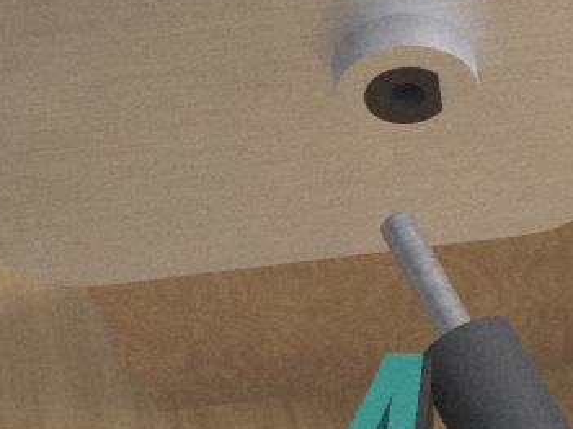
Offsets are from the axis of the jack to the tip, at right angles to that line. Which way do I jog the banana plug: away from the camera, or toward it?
away

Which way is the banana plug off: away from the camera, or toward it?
toward

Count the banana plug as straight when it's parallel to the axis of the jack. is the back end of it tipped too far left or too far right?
right

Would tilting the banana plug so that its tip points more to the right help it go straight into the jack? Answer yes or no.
yes

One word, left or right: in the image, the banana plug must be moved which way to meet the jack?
right
